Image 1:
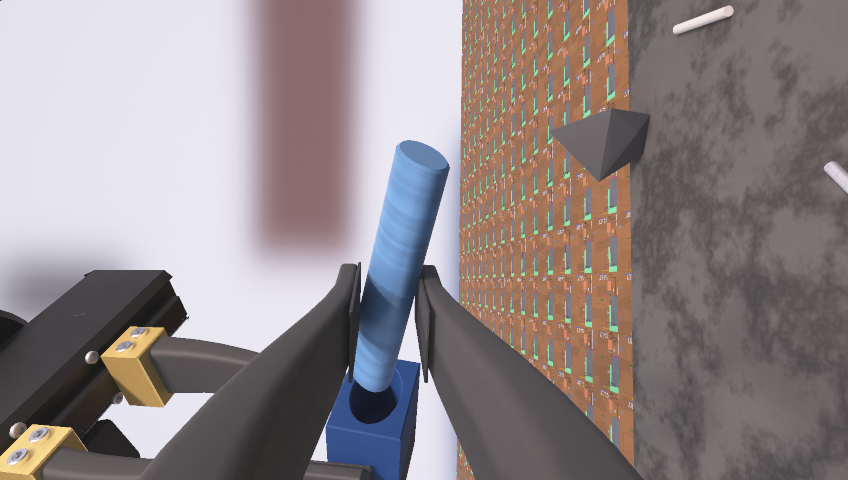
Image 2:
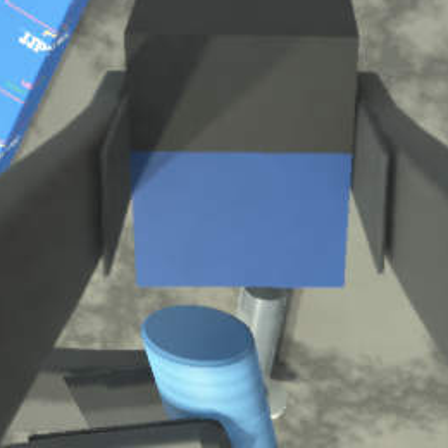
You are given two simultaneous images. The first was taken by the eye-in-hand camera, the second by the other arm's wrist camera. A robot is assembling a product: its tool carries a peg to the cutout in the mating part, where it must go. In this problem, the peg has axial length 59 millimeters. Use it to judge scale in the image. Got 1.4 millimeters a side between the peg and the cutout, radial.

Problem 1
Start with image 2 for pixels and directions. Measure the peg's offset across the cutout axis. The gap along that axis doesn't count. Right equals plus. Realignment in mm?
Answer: 7.3 mm
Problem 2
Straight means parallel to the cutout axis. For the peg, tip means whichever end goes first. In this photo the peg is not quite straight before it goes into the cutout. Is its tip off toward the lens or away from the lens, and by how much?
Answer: Toward the lens, 9°
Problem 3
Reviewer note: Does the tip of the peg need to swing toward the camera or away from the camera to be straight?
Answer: The tip needs to swing 9° away from the camera.
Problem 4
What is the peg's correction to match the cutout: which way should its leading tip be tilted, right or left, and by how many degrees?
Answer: Right, 9 degrees
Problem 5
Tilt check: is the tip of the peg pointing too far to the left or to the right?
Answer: left
